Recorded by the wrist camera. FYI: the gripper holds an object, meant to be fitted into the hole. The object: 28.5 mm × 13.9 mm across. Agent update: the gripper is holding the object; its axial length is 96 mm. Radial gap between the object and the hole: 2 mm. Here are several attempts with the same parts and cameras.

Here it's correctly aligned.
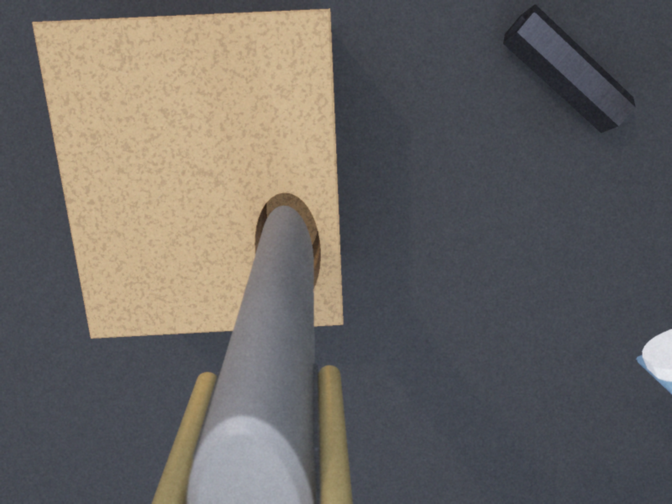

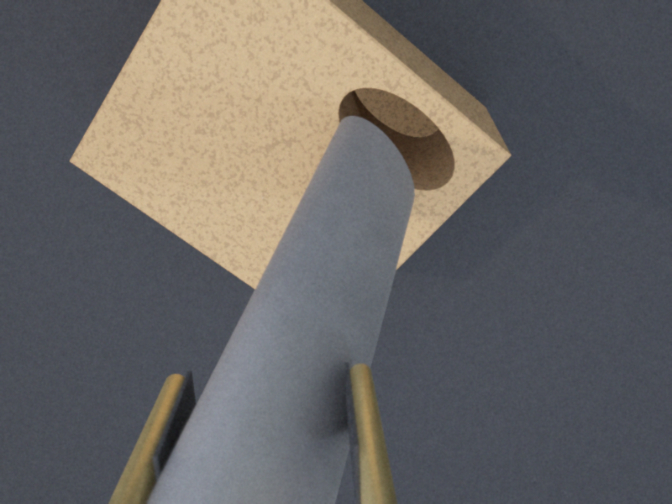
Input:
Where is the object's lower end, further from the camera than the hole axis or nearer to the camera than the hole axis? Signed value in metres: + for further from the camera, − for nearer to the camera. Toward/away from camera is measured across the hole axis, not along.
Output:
0.005
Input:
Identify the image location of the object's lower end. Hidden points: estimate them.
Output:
[377, 164]

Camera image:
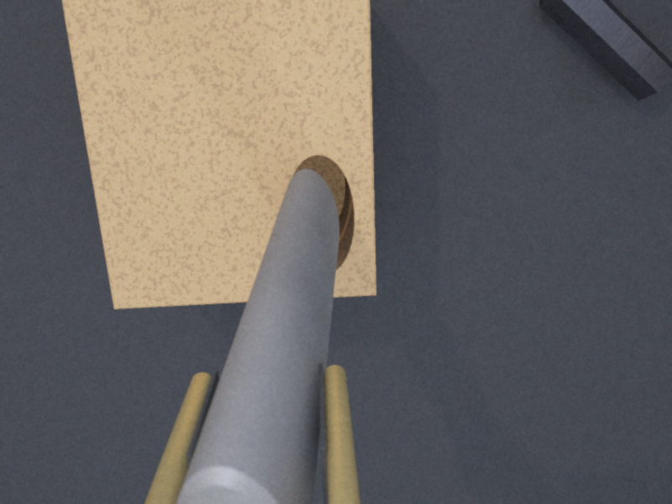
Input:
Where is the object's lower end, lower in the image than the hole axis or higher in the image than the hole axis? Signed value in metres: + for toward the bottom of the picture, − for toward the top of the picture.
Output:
0.000
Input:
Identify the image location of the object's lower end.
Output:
[312, 220]

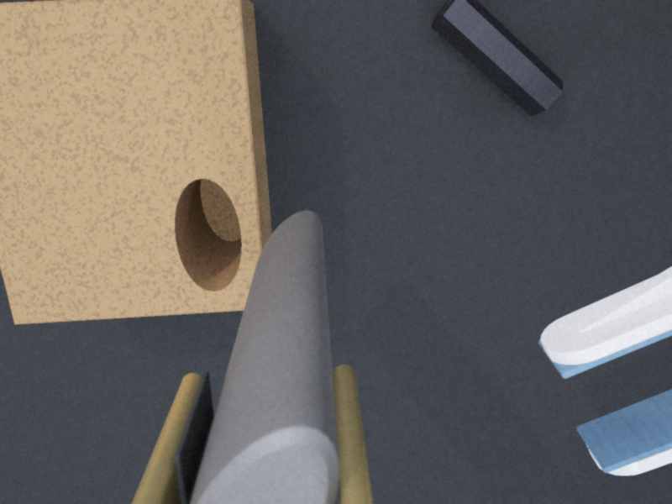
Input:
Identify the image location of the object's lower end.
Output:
[287, 257]

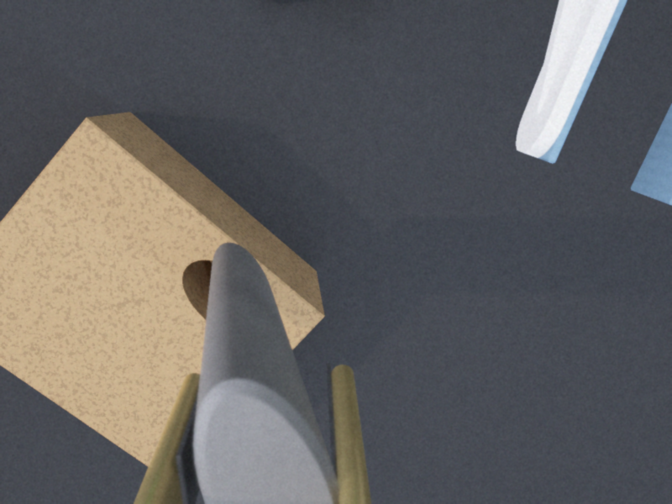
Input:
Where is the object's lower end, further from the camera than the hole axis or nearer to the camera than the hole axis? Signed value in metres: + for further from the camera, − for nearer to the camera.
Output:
-0.008
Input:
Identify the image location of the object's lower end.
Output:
[244, 291]
